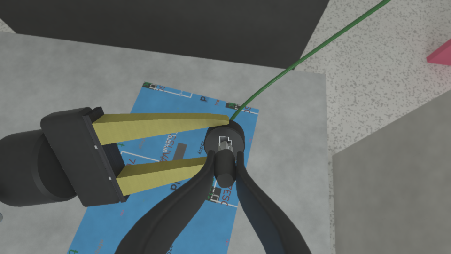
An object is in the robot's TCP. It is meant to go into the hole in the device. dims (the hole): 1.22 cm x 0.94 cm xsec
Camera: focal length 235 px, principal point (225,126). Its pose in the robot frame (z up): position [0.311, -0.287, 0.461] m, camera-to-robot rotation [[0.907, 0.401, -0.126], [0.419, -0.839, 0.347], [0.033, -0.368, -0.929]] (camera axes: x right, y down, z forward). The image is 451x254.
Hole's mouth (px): (224,143)
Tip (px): (225,147)
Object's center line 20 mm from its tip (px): (225,161)
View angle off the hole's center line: 28°
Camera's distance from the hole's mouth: 20.6 cm
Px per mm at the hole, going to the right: 1.1
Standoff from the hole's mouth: 17.8 mm
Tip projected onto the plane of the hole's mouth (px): (226,137)
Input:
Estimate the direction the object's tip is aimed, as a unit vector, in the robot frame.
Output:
[-0.28, 0.66, -0.70]
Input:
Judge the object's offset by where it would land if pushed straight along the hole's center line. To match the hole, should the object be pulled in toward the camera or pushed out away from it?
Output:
Pushed out
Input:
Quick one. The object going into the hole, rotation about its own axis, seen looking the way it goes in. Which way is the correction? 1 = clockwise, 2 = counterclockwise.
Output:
1
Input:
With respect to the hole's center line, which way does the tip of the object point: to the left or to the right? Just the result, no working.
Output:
Left
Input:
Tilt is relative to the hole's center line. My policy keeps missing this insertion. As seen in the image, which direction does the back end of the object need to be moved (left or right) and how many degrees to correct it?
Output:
Left, 3 degrees
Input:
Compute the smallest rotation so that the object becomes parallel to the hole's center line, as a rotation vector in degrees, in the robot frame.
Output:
[1, -2, -2]
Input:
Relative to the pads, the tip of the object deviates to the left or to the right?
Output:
Left
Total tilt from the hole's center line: 3°
